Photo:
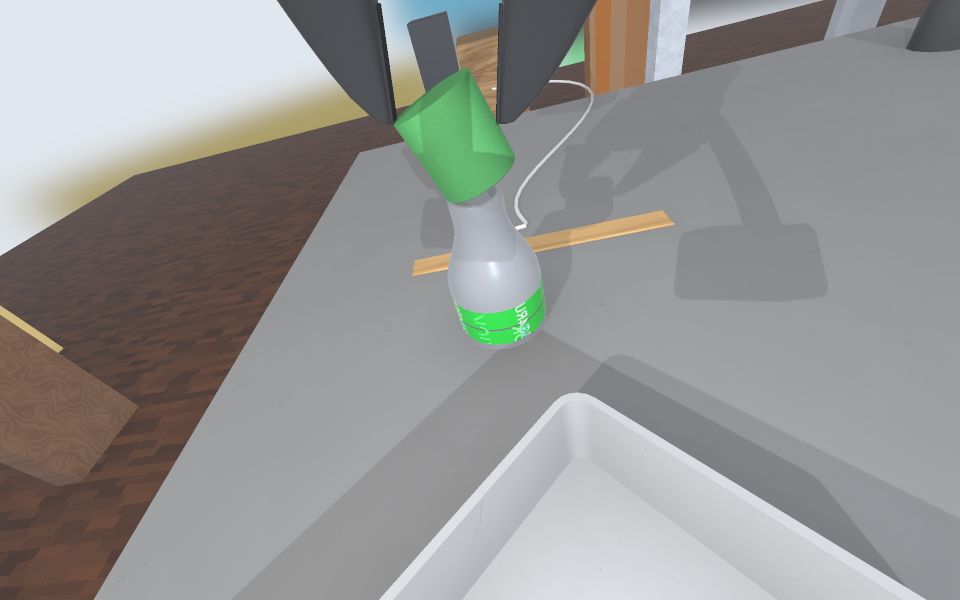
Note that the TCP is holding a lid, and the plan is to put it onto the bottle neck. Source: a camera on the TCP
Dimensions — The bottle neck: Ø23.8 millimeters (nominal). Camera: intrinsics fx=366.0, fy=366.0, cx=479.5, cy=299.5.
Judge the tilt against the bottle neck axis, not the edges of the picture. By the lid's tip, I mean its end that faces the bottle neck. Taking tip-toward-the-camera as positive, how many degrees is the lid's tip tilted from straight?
2 degrees
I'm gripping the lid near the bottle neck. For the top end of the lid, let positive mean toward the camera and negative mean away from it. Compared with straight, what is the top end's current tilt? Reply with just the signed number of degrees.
-2
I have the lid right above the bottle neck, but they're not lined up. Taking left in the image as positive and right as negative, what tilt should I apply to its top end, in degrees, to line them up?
-19°
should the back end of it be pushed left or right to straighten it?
right
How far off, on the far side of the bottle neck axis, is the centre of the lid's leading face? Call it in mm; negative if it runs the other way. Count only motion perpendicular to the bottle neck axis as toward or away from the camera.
-23
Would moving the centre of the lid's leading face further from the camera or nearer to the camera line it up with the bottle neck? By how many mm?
further, 23 mm
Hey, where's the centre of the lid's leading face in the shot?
(480,177)
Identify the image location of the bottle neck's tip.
(474,194)
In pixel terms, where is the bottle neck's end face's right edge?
(500,187)
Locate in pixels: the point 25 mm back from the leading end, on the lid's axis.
(438,109)
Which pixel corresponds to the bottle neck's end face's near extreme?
(476,206)
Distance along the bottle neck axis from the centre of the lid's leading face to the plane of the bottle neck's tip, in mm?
16 mm
